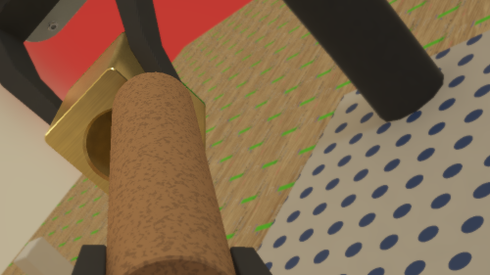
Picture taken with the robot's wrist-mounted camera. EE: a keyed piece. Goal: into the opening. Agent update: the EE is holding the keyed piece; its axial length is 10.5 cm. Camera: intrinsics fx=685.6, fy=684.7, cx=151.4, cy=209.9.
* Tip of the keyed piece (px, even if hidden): [152, 111]

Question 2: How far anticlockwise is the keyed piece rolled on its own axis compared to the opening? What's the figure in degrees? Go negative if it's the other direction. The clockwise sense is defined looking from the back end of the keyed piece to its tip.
-42

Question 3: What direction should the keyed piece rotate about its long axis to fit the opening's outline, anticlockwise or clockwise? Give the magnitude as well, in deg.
Anticlockwise, 42°
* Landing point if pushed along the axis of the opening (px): [153, 109]
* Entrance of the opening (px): [124, 147]
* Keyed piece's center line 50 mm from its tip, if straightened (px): [140, 179]
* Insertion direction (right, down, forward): [0.07, -0.48, 0.88]
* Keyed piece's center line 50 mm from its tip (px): [160, 181]

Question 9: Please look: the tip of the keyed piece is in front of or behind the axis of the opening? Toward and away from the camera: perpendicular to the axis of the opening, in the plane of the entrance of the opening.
In front

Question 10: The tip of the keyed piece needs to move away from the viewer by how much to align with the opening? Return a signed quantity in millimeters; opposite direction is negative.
+15
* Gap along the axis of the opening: 1 mm
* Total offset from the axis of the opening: 16 mm
